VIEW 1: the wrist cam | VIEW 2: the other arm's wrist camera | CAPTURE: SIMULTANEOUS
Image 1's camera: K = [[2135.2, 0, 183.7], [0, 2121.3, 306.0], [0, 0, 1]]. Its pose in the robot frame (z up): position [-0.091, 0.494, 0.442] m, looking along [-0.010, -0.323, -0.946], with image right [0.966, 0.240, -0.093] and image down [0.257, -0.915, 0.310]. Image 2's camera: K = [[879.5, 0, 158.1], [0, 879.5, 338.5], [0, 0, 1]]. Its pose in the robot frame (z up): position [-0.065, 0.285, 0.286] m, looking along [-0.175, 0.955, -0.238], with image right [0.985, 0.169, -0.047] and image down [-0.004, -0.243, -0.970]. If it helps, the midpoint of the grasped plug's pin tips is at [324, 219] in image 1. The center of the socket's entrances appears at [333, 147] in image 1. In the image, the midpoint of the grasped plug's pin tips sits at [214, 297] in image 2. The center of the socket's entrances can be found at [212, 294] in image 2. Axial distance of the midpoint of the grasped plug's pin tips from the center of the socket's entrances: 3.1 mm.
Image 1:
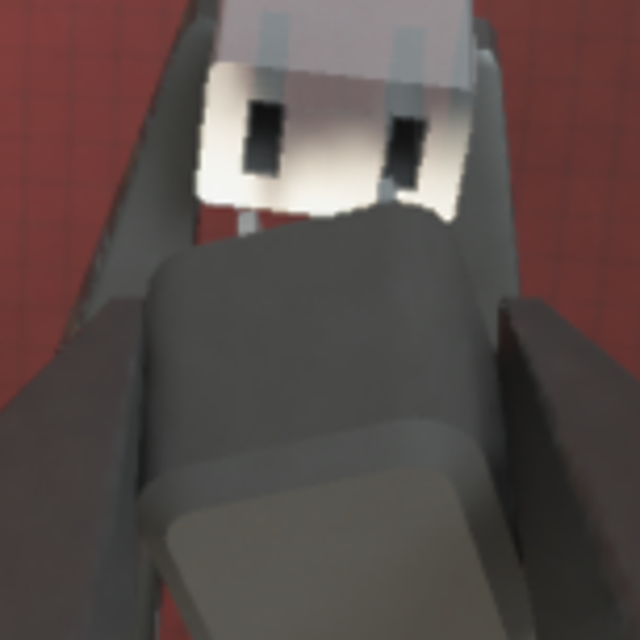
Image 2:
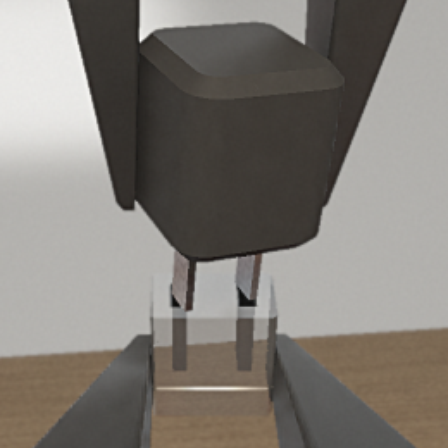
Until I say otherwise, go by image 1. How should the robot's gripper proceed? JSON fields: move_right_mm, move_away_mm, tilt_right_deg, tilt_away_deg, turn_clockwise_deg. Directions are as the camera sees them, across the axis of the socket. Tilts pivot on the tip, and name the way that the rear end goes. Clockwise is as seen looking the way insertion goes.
{"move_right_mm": 0.4, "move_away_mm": -5.9, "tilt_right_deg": -4, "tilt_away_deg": 0, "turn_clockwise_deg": 22}
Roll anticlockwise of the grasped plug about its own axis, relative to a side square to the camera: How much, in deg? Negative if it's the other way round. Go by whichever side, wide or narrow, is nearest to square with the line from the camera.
14
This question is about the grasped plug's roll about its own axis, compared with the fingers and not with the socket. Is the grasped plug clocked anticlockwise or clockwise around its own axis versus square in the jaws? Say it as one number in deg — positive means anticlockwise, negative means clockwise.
17
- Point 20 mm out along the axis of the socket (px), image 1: [324, 287]
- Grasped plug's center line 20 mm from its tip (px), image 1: [330, 365]
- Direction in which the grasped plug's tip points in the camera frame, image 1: [0.02, -0.65, 0.76]
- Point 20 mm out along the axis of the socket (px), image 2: [214, 199]
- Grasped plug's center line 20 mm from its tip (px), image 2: [223, 198]
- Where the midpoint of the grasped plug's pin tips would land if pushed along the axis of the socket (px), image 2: [213, 312]
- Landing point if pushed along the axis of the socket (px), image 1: [325, 198]
